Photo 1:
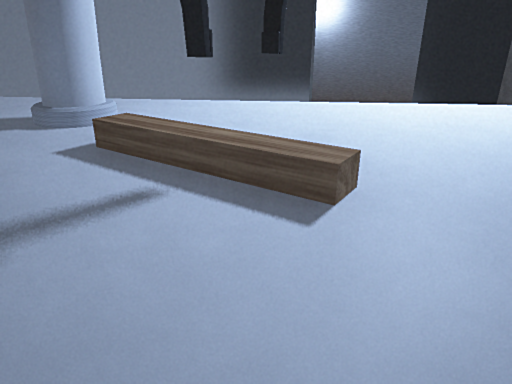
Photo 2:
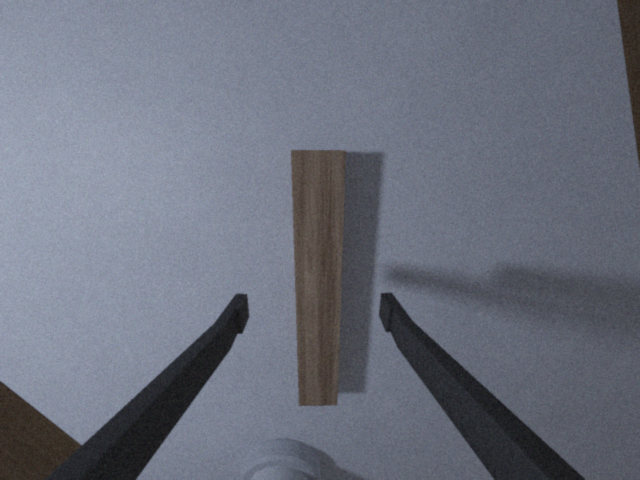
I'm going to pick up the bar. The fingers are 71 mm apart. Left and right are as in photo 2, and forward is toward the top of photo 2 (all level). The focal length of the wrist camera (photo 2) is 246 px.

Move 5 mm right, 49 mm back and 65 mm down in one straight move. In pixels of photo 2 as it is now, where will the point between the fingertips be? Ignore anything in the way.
(320, 312)

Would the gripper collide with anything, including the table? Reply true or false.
false

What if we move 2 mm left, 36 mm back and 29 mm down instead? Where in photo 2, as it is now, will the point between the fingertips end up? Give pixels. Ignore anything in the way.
(312, 326)

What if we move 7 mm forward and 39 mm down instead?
(314, 263)
